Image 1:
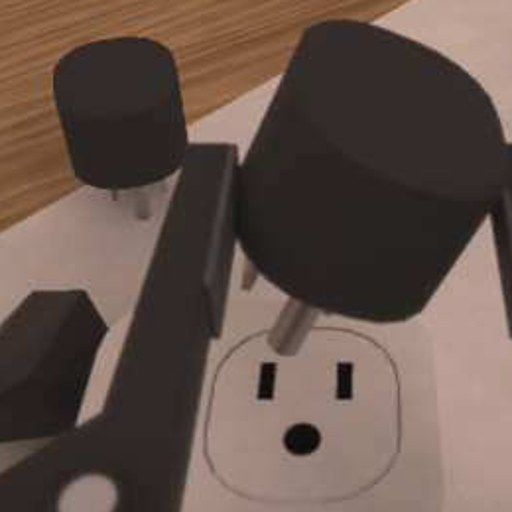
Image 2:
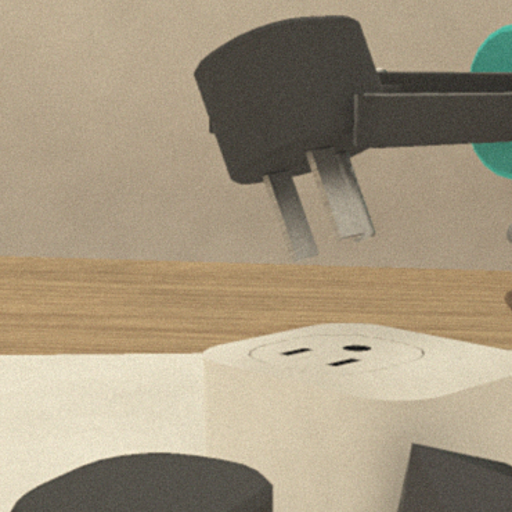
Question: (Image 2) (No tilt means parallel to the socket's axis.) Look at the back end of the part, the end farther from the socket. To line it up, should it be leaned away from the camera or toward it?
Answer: Toward it
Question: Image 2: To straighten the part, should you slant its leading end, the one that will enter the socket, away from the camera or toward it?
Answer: away
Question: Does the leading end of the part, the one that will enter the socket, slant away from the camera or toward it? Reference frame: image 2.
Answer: toward
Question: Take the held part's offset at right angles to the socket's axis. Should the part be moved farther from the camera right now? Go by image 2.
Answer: Yes
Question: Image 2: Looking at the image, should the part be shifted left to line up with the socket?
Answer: Yes
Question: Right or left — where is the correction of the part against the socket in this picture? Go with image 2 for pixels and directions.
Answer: Left
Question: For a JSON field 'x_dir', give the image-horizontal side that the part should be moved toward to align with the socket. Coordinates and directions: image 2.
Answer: left
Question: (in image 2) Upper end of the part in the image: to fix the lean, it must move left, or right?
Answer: right
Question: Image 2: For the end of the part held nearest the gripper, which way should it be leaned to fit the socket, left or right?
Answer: right
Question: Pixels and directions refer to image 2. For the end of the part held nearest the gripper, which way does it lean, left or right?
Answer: left
